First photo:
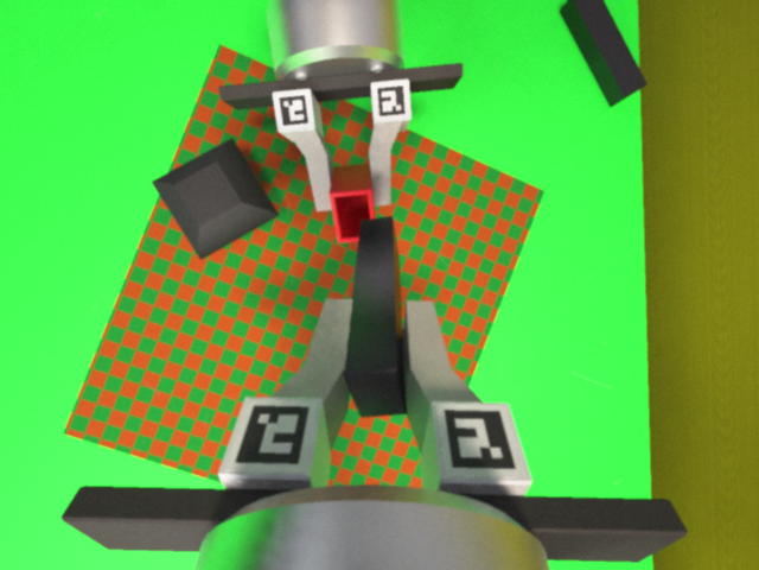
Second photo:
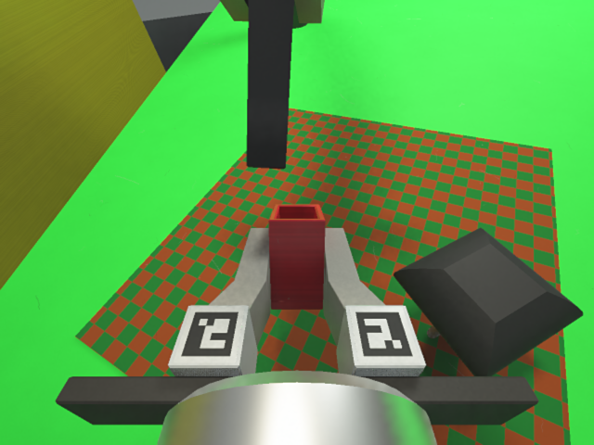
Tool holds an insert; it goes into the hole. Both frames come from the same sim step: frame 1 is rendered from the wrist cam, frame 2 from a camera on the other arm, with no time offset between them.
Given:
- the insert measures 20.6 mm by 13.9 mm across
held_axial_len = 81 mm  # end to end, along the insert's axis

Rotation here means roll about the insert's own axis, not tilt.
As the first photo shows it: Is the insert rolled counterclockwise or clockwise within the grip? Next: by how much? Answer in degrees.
10.7 degrees counterclockwise
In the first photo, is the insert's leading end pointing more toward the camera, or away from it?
away
